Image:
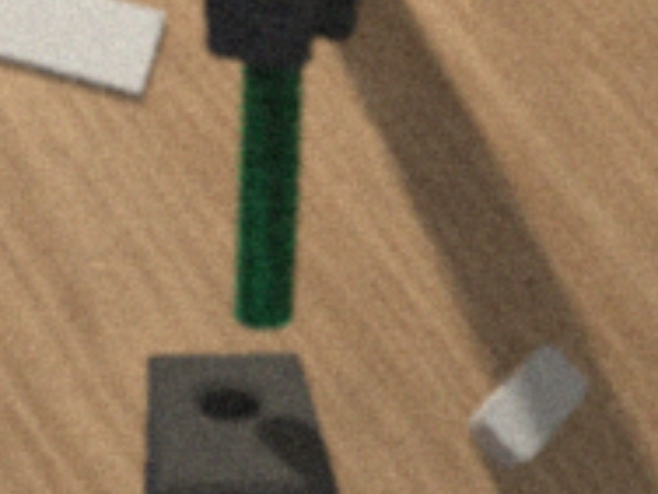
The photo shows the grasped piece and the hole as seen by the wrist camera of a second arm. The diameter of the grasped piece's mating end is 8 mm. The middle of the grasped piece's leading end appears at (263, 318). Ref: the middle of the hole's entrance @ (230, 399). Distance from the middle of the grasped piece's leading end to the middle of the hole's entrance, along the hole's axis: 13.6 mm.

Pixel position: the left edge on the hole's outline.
(199, 397)
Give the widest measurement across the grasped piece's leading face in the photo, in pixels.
61
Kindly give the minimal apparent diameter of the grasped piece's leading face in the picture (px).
27
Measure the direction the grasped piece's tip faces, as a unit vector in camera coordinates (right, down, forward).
[0.02, 0.93, 0.35]
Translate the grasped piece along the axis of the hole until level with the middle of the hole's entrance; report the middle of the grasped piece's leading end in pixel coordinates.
(255, 407)
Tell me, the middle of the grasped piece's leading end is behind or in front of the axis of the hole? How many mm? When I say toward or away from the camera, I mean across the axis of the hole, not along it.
1.5 mm in front
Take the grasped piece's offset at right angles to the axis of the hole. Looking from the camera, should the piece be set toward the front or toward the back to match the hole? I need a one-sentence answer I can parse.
It should be set toward the back.
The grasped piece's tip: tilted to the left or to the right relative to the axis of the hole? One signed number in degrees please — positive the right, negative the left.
2
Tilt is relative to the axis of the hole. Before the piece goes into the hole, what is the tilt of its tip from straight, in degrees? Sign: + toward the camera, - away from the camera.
+3°
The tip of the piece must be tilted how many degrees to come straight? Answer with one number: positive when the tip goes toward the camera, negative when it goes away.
-3°
